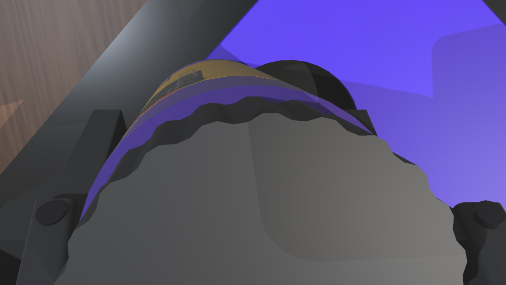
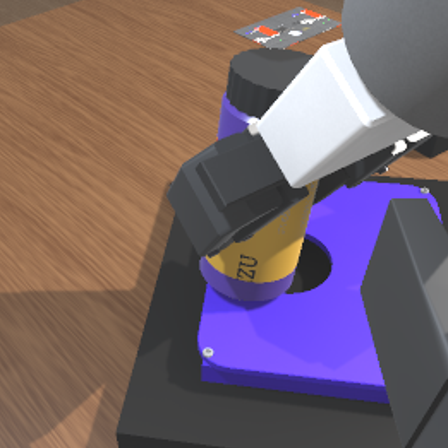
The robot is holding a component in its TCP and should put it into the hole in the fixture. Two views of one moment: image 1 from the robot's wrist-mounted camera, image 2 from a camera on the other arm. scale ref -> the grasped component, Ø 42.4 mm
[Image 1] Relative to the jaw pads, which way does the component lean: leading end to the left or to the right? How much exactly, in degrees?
Left, 8°
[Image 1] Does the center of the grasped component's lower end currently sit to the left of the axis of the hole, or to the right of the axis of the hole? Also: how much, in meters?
Left, 0.022 m
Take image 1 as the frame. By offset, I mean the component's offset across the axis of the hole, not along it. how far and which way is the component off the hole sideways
22 mm left
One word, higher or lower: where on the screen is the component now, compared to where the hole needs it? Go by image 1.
higher
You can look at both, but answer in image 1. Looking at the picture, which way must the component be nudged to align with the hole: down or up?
Down
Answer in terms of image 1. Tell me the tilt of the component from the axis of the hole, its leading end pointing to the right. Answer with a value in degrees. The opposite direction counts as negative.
-8
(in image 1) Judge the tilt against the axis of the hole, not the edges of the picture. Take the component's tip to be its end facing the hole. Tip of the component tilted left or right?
Left
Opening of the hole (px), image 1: [288, 133]
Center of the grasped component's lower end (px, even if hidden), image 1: [216, 129]
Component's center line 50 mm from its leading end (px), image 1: [230, 178]
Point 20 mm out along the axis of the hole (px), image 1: [293, 148]
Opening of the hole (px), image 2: [284, 259]
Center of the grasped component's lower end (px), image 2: [245, 271]
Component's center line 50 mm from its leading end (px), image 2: [264, 179]
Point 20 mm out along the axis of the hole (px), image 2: [288, 227]
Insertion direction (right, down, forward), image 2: [0.02, 0.74, 0.67]
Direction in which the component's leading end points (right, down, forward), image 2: [-0.09, 0.78, 0.62]
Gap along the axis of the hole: 0.003 m
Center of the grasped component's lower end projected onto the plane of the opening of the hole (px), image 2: [245, 276]
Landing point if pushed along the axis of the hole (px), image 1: [217, 127]
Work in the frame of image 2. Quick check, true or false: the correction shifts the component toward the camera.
False
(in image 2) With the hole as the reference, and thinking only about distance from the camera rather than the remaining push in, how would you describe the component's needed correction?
Further from the camera
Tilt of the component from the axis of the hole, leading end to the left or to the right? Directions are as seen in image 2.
Left
